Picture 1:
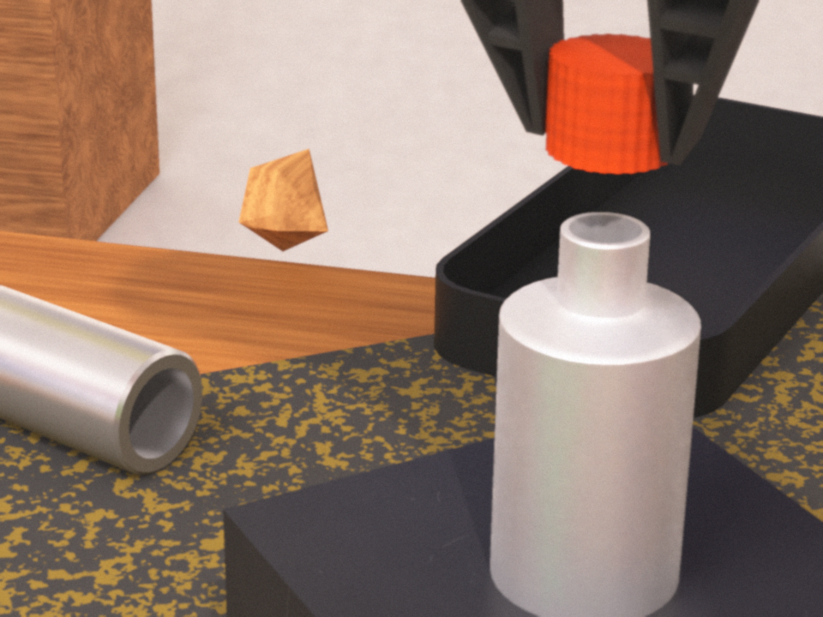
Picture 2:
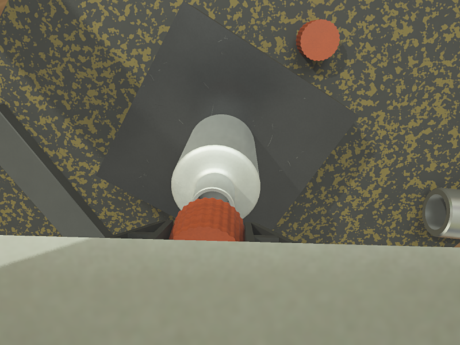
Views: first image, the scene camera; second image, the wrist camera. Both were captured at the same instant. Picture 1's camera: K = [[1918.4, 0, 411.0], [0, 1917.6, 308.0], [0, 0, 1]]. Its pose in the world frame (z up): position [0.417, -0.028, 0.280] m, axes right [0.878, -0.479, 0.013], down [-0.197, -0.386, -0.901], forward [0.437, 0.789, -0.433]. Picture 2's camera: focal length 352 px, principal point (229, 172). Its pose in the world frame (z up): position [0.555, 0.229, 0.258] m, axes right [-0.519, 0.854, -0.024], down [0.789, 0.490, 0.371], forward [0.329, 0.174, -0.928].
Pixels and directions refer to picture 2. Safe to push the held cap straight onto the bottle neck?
Yes. It's lined up and straight, so push it straight on.
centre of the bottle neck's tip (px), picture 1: (605, 228)
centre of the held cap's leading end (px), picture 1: (610, 150)
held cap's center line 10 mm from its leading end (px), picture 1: (613, 100)
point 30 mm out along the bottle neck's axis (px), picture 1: (614, 81)
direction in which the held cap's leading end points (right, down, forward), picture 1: [-0.01, 0.90, 0.43]
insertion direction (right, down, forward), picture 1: [-0.01, 0.90, 0.43]
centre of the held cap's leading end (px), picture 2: (209, 228)
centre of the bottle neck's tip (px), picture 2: (212, 207)
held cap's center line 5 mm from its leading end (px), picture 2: (208, 236)
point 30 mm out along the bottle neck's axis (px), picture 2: (206, 251)
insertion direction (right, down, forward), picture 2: [0.02, -0.37, 0.93]
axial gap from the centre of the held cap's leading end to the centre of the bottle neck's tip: 16.4 mm
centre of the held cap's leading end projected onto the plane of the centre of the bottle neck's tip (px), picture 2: (212, 207)
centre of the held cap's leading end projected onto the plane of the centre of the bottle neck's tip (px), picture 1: (605, 229)
